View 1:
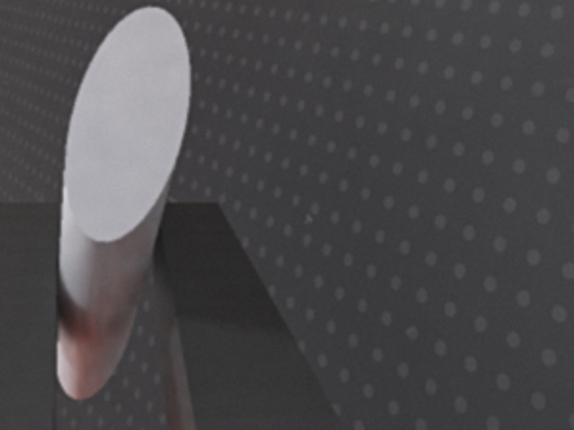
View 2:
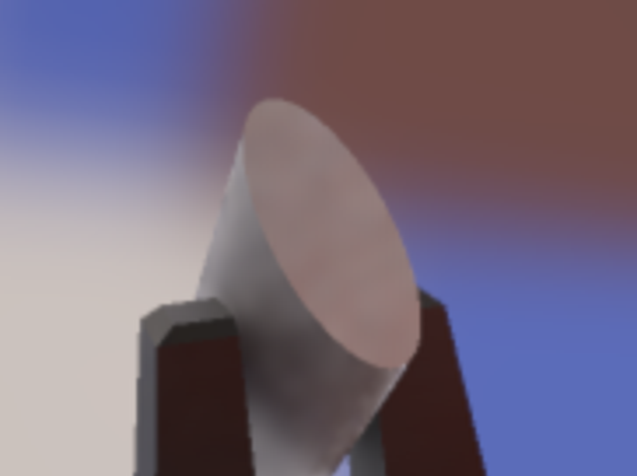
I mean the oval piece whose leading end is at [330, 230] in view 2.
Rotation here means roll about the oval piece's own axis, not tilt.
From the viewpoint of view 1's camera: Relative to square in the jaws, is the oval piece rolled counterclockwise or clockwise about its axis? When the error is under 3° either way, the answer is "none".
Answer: clockwise
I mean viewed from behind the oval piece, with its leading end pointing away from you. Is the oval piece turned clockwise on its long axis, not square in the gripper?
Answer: yes
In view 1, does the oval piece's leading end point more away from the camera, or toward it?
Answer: away
